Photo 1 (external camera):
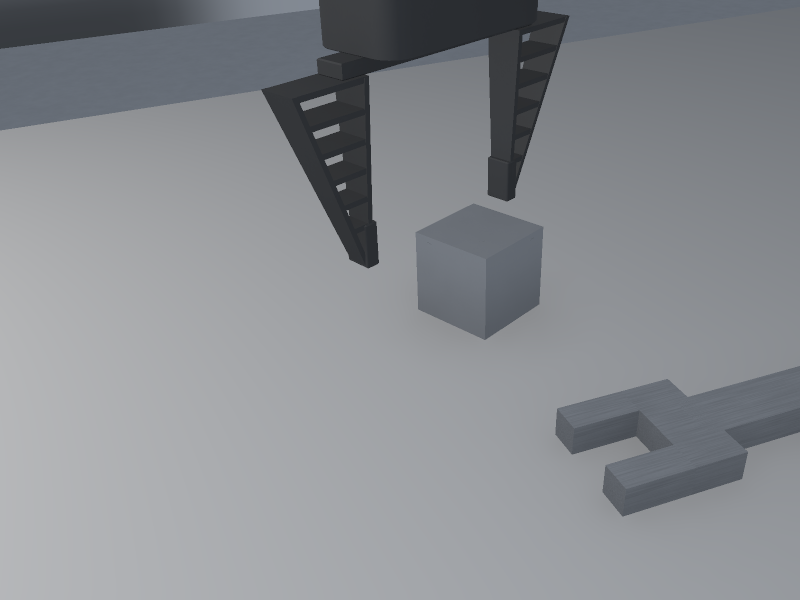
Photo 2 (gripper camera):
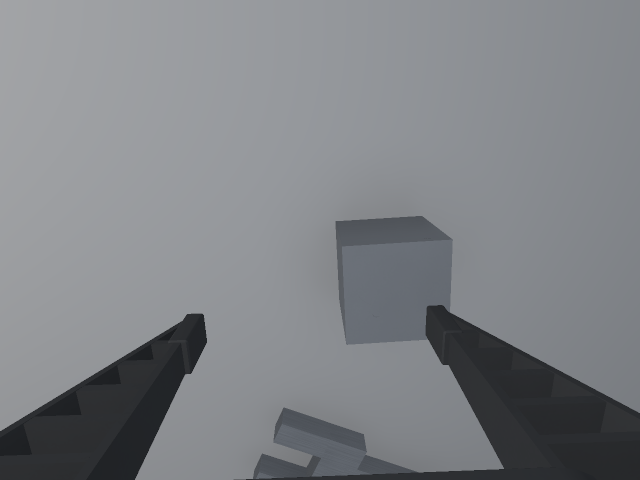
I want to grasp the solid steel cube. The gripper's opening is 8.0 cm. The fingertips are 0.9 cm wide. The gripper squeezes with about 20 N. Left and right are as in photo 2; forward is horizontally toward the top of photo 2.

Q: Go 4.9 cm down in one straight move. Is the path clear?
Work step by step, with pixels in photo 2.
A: Path of the gripper's tip: [316, 324] to [315, 275]
Height above the table: 5.7 cm to 0.8 cm
After 1.5 cm, a finger hits the solid steel cube at [429, 289].
Answer: No
